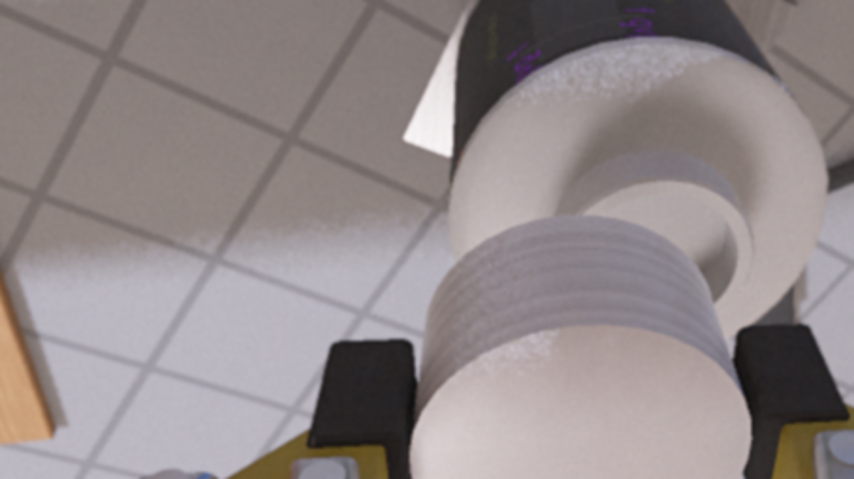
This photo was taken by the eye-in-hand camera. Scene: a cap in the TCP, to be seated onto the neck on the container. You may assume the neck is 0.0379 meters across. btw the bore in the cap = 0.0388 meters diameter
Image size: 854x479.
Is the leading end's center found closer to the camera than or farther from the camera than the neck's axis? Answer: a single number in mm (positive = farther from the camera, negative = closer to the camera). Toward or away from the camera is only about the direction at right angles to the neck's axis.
-16
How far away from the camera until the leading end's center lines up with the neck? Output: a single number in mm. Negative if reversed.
16
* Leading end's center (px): (571, 334)
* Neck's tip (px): (655, 266)
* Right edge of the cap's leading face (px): (712, 305)
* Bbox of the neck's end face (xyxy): [557, 181, 751, 341]
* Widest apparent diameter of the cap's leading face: 290 px
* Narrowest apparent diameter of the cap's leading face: 221 px
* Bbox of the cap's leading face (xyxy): [424, 213, 713, 437]
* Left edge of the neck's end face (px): (559, 287)
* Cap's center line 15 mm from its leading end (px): (579, 411)
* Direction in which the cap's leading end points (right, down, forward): [-0.12, -0.51, 0.85]
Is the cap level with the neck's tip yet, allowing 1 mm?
No
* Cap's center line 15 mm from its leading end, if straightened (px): (582, 411)
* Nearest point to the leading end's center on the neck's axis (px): (692, 391)
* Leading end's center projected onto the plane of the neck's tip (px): (554, 212)
